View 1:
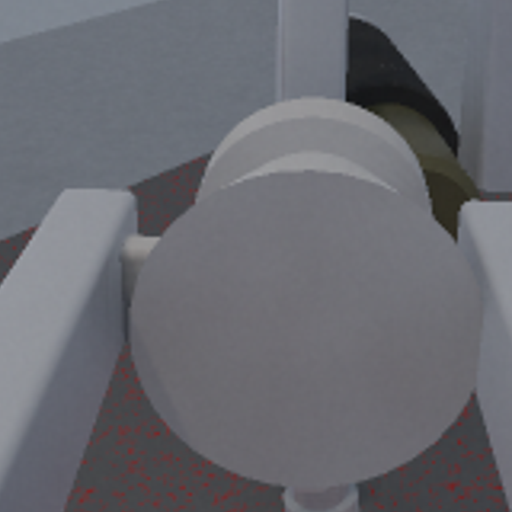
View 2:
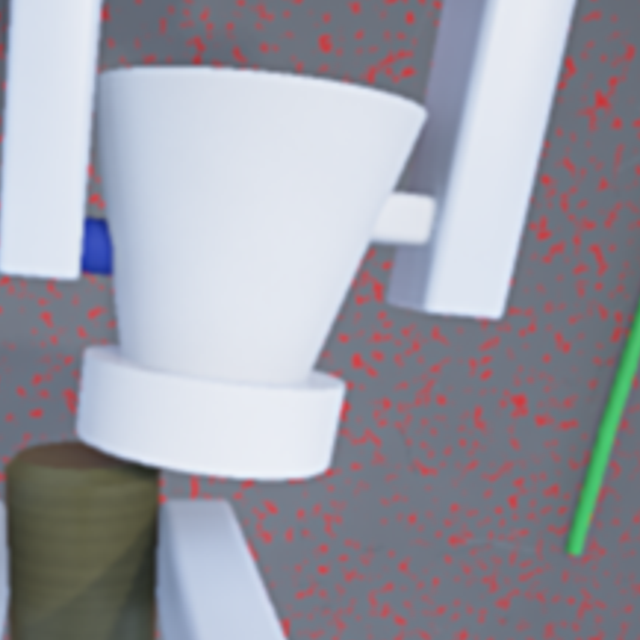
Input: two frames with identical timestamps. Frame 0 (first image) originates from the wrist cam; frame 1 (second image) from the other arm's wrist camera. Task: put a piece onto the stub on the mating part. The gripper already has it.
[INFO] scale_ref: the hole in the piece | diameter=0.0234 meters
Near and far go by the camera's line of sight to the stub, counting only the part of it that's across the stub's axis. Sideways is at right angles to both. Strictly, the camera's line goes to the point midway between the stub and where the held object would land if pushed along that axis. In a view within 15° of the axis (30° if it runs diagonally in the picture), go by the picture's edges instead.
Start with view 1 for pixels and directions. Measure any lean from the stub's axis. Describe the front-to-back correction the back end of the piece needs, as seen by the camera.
Leaning away from the camera
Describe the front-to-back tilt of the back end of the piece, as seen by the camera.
Leaning toward the camera
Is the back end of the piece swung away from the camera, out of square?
No
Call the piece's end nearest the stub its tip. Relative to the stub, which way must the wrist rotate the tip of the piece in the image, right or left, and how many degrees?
Left, 5.8 degrees
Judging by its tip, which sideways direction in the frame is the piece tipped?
Right
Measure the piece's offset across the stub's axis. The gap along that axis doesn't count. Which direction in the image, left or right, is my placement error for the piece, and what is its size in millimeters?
Left, 13.6 mm
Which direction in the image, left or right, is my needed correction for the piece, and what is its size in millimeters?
Right, 13.6 mm
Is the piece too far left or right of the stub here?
left
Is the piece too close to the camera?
Yes.
